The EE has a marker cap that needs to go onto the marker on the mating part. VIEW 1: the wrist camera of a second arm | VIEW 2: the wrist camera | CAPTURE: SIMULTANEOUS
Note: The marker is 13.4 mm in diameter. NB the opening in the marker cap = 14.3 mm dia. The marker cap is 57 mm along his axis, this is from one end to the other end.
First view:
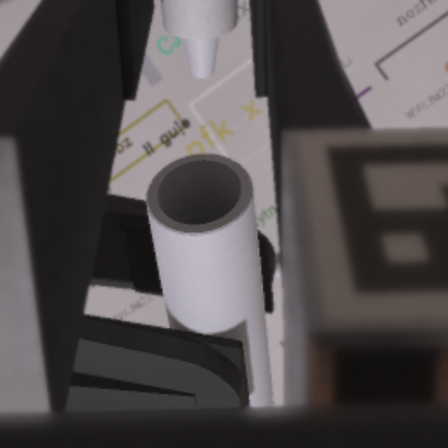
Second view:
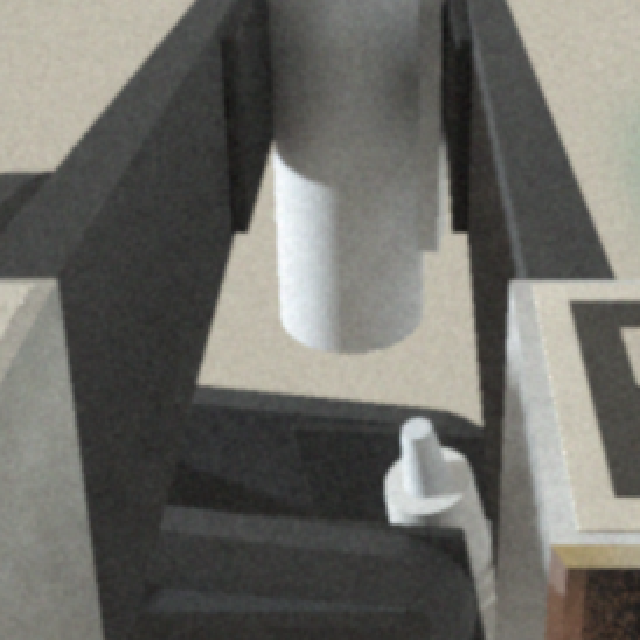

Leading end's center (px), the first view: [199, 190]
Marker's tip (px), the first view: [202, 72]
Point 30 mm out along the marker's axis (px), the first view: [207, 223]
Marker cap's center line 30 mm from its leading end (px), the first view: [215, 307]
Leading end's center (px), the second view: [353, 311]
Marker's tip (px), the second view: [416, 428]
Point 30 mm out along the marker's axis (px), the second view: [373, 239]
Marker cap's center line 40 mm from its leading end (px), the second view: [348, 16]
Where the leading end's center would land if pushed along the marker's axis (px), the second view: [382, 433]
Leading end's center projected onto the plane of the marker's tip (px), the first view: [195, 85]
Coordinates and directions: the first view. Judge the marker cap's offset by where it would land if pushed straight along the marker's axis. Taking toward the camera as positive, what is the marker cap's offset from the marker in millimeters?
4 mm
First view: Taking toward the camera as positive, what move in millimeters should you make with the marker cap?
-4 mm
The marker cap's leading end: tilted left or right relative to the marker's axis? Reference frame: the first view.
Left
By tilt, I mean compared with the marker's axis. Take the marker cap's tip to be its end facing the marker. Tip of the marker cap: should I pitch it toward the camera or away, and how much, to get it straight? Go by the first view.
Away, 10°
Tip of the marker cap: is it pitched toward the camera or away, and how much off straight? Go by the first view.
Toward, 10°
